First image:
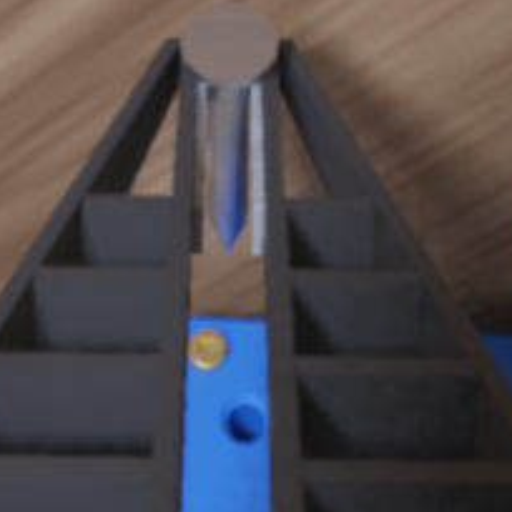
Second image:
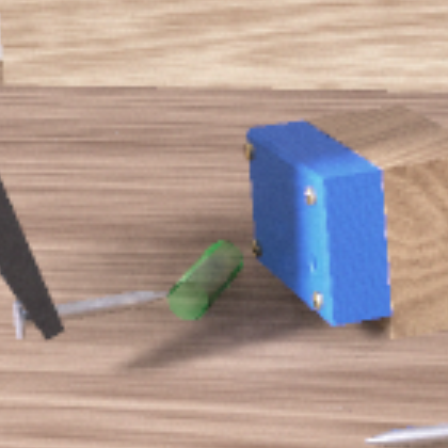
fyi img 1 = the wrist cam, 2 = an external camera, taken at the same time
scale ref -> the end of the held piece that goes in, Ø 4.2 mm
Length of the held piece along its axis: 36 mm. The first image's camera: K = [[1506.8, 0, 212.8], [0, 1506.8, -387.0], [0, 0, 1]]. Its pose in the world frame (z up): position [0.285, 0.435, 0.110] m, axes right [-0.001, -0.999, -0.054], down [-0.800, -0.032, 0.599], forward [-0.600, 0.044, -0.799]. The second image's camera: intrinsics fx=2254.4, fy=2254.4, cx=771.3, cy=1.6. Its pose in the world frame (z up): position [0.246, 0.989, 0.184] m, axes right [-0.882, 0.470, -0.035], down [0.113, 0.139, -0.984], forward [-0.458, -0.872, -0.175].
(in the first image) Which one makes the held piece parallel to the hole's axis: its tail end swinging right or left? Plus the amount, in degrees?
0.0°
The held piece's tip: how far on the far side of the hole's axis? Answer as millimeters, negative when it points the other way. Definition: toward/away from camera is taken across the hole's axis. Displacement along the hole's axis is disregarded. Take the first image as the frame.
+0.6
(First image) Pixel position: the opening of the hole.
[245, 419]
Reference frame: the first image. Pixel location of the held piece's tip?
[227, 248]
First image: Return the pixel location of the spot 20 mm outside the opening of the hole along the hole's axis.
[247, 337]
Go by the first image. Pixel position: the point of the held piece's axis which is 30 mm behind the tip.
[229, 81]
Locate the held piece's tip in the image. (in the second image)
[167, 294]
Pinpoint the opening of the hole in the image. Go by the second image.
[312, 265]
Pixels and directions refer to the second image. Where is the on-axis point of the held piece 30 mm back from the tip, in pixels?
[43, 316]
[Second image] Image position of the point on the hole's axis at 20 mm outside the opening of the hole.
[235, 278]
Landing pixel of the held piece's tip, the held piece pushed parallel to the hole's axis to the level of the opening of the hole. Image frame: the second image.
[315, 269]
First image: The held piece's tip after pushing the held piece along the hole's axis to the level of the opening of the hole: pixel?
[226, 414]
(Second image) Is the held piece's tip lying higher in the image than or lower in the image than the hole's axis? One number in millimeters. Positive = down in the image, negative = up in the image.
+1.2
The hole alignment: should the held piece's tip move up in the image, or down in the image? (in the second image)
Up
